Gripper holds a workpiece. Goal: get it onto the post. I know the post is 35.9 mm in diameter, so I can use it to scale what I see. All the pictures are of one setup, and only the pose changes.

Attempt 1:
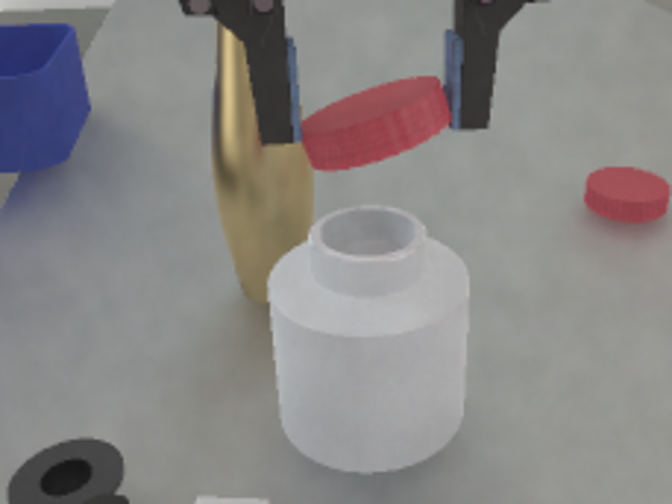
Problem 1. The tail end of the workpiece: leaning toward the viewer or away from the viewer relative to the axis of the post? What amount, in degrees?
8° away
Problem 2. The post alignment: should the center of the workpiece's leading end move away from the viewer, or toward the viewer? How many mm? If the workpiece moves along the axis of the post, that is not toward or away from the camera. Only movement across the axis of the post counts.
1 mm toward
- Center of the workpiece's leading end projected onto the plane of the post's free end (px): (382, 230)
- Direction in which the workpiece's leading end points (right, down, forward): [0.31, 0.88, 0.35]
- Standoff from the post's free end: 30 mm

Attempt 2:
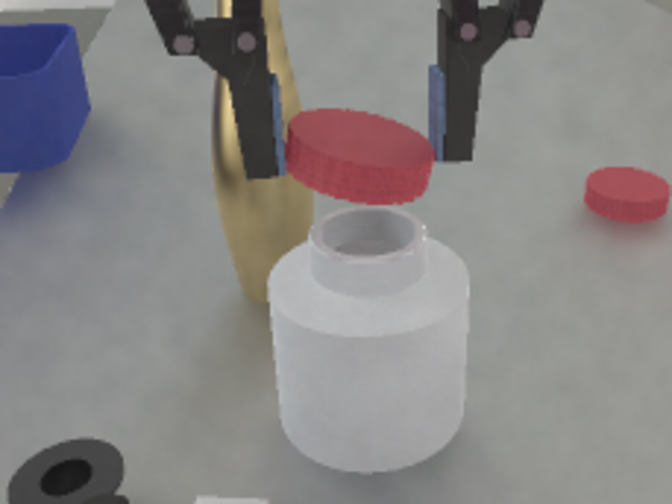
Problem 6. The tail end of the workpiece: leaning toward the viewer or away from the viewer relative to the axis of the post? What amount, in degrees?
1° away
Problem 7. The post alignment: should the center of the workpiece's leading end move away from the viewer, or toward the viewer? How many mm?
0 mm
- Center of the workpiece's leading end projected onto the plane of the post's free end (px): (358, 231)
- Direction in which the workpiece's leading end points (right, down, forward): [-0.23, 0.88, 0.42]
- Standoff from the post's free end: 20 mm

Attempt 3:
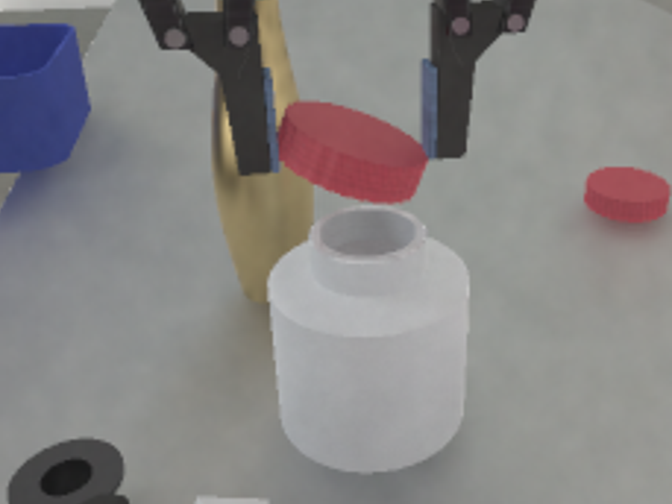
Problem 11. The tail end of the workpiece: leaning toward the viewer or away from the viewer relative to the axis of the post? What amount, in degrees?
3° away
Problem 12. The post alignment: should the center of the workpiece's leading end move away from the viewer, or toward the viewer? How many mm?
2 mm away
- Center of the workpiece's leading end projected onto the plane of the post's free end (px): (348, 235)
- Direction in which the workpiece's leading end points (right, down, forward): [-0.35, 0.86, 0.36]
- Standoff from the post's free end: 22 mm

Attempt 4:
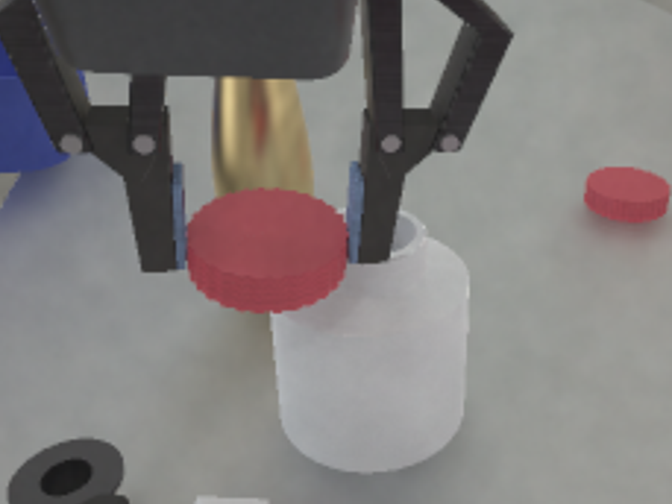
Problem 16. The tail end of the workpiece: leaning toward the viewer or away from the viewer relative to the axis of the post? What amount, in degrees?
6° toward
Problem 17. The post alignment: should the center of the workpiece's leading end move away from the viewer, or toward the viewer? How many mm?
20 mm away
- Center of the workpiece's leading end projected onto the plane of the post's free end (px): (269, 272)
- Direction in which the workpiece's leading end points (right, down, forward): [-0.12, 0.83, 0.54]
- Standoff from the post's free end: 3 mm

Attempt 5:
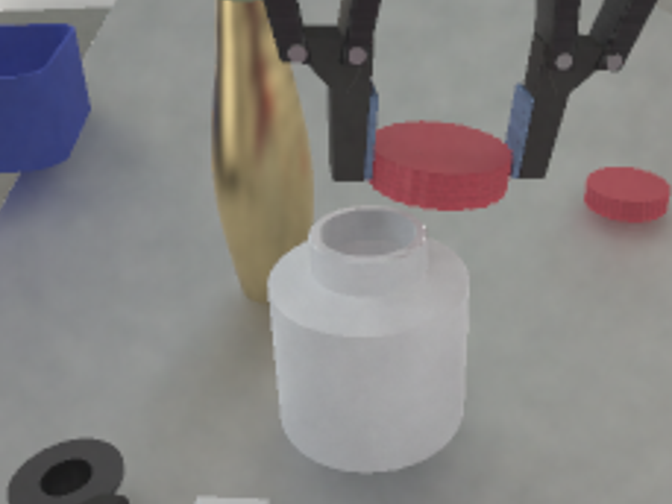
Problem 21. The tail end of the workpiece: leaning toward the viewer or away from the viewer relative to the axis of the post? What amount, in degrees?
2° away
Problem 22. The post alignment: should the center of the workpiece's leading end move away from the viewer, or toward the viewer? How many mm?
5 mm toward
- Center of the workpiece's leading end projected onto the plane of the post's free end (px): (436, 223)
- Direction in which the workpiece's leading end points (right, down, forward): [-0.10, 0.89, 0.44]
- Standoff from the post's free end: 15 mm

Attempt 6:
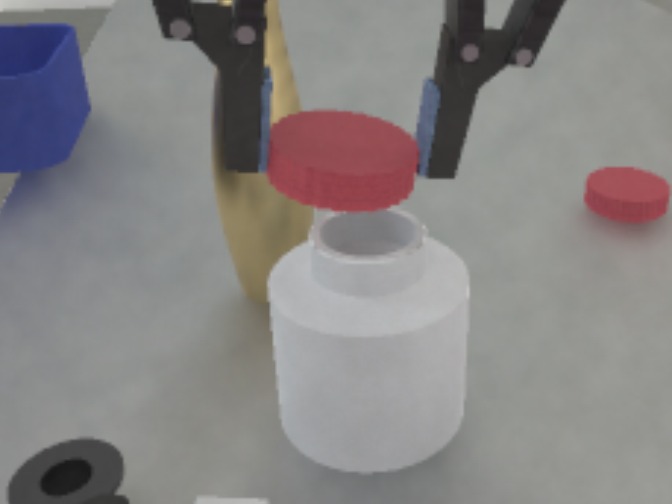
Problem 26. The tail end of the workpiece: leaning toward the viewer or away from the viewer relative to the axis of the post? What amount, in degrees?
2° toward
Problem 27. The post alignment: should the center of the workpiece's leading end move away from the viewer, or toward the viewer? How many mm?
3 mm away
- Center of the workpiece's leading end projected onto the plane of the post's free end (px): (343, 237)
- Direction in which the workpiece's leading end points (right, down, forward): [-0.16, 0.86, 0.49]
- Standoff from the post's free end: 20 mm

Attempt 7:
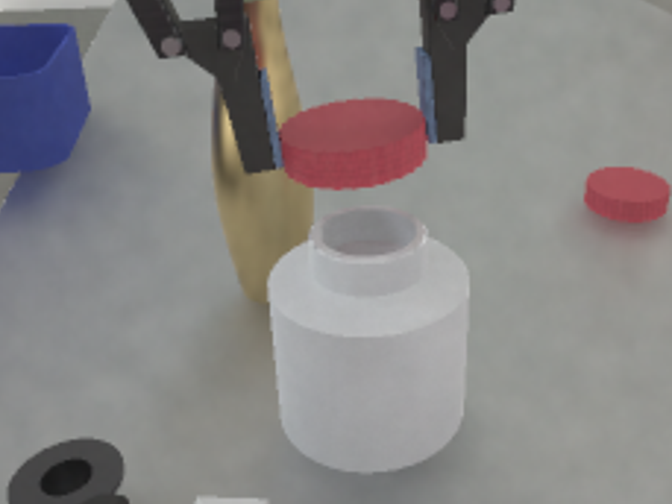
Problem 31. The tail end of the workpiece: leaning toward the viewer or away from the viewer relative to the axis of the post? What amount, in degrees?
1° away
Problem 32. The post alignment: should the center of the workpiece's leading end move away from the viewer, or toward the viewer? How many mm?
6 mm toward
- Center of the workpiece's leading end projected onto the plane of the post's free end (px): (358, 222)
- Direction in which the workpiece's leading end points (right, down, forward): [0.07, 0.88, 0.47]
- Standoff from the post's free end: 22 mm

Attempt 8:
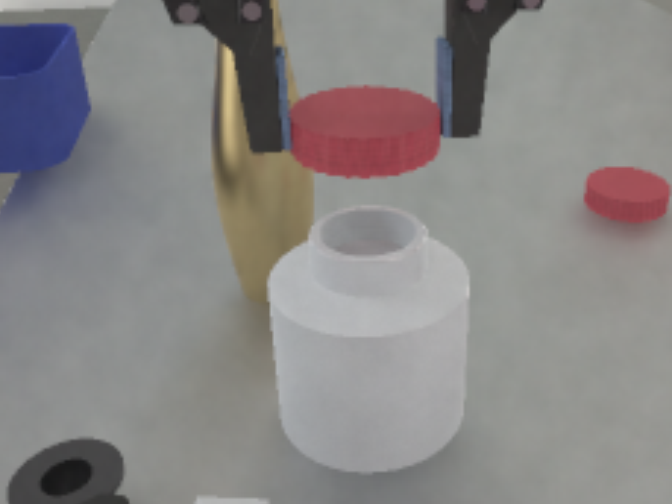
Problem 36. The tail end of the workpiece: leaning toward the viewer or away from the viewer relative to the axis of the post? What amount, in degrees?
0°
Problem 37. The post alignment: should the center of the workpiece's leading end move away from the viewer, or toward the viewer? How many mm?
0 mm
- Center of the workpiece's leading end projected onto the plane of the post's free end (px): (368, 231)
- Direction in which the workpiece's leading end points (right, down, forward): [-0.01, 0.88, 0.47]
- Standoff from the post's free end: 28 mm
